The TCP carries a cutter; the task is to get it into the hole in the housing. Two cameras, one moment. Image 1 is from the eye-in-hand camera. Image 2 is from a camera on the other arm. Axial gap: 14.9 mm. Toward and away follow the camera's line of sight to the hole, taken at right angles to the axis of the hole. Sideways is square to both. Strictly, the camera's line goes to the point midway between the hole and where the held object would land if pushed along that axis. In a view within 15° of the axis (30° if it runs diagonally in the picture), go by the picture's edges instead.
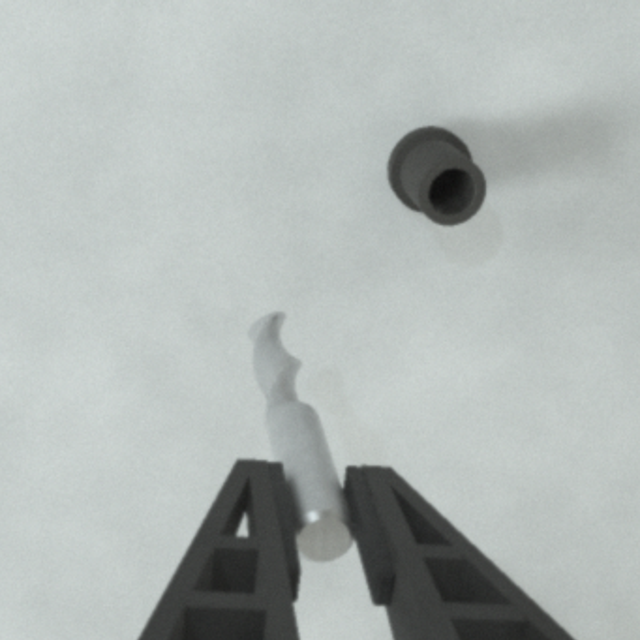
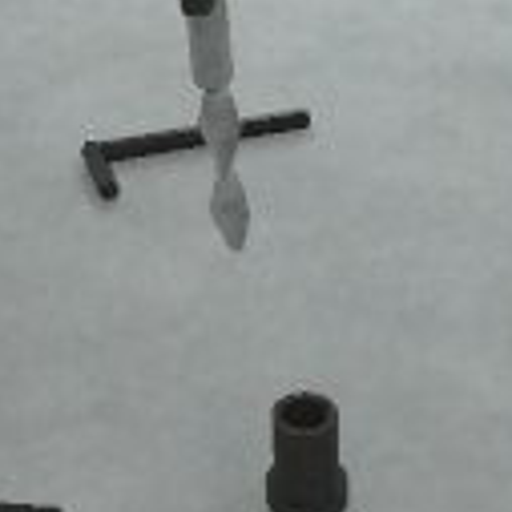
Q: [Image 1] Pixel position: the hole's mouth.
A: (452, 192)

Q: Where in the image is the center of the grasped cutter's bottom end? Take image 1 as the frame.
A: (266, 325)

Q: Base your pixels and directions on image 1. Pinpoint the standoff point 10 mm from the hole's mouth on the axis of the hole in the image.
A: (464, 204)

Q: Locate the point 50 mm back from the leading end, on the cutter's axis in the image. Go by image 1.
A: (303, 462)

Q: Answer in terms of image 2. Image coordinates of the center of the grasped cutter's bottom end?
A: (233, 242)

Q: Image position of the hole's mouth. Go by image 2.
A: (304, 413)

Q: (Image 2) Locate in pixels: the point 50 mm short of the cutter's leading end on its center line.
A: (208, 27)

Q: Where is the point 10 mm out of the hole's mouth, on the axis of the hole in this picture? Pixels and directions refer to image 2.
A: (303, 373)

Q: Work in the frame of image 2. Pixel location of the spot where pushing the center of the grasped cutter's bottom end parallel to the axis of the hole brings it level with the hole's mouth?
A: (236, 299)

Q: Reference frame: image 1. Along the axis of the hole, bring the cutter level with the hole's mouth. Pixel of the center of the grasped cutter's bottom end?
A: (261, 299)

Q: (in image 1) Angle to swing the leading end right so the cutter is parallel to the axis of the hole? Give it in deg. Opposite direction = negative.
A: +0.5

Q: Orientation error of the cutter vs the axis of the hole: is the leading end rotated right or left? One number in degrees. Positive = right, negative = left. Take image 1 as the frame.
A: -0.5

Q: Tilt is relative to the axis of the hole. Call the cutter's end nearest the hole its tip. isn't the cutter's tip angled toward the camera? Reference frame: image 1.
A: yes

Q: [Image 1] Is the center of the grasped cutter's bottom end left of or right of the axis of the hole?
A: Left

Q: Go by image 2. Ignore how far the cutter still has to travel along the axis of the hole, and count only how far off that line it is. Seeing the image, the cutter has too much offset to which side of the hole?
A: The left

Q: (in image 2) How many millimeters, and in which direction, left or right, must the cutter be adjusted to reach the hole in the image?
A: 13 mm, right
